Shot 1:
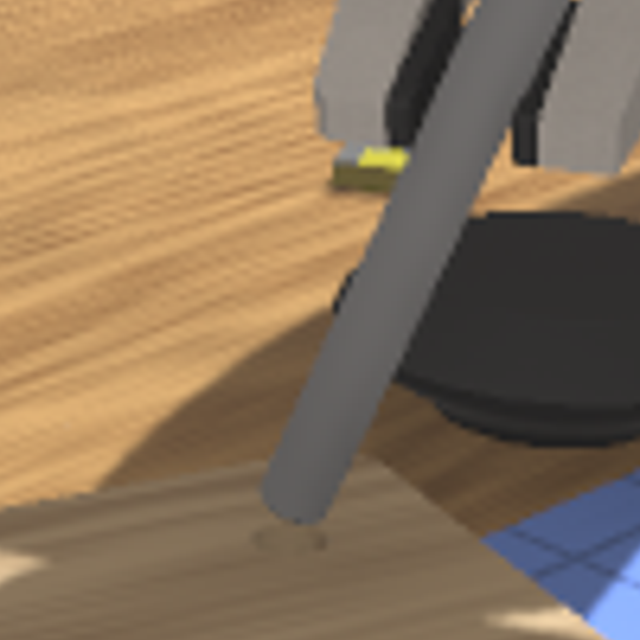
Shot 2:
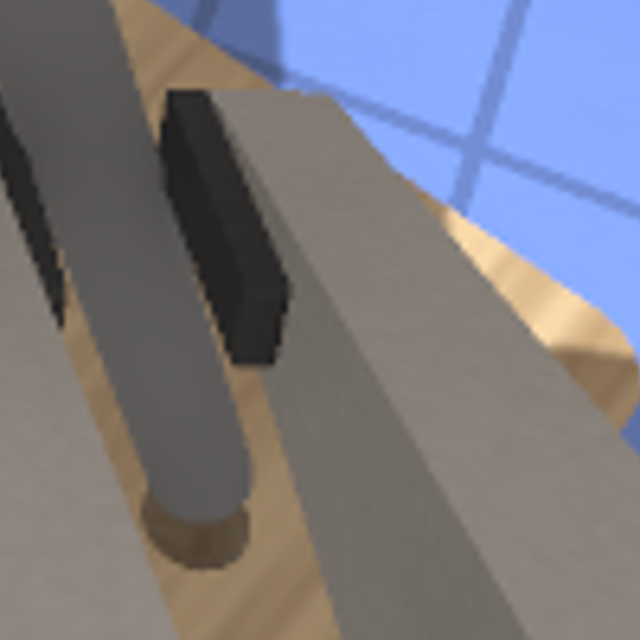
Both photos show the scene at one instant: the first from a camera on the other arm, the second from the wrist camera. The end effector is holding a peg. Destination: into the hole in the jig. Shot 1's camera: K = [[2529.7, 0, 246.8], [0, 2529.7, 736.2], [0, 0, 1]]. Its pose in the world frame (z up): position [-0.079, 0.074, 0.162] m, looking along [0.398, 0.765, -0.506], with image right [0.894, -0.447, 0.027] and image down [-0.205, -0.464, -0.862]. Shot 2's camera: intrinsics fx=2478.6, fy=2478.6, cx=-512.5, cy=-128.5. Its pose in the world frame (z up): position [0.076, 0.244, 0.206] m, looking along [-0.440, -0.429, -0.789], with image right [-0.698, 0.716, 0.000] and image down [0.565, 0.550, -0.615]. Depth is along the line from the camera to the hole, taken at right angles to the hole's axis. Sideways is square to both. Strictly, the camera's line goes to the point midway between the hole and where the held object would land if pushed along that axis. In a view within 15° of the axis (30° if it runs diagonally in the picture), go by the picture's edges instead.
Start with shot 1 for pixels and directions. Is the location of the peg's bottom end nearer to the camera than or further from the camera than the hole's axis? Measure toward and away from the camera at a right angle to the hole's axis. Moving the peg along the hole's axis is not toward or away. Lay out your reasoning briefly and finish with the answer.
Shot 1: bottom at (290, 505), hole at (290, 539)
Shot 2: bottom at (201, 477), hole at (195, 519)
Let g be the gap along the axis, d the offset away from shot 1's camera, and s the offset to the right in shot 1
s ≈ 0.0 mm
In shot 1 it looks 2.6 mm out along the axis: 0.9 g + 0.44 d = 2.6
In shot 2 it looks -0.8 mm across the axis (right is positive): 0.79 d - 0.61 s = -0.8
Solving: g = 3.4 mm, d = -1.0 mm
Answer: Nearer

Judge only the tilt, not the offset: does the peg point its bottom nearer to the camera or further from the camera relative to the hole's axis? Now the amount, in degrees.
Further, 8°

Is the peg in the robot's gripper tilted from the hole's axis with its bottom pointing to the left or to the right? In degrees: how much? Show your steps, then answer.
Bottom at (290, 505)
30 mm back along its center line: (442, 175)
If it were straight, that would be at (305, 127)
The difference has a component of 137.7 px to the right
At about 13.99 px/mm, that's 137.7 / 13.99 = 9.8 mm
Its back end leans asin(9.8 / 30) = 19° that way, so its bottom points to the left
Answer: Left, 19°
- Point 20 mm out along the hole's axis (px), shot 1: (299, 298)
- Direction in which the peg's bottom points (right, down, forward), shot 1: [-0.35, 0.73, 0.59]
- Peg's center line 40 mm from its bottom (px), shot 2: (69, 91)
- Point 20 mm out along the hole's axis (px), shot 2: (286, 354)
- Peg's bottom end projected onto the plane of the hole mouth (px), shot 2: (188, 502)
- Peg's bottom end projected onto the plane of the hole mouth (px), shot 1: (289, 544)
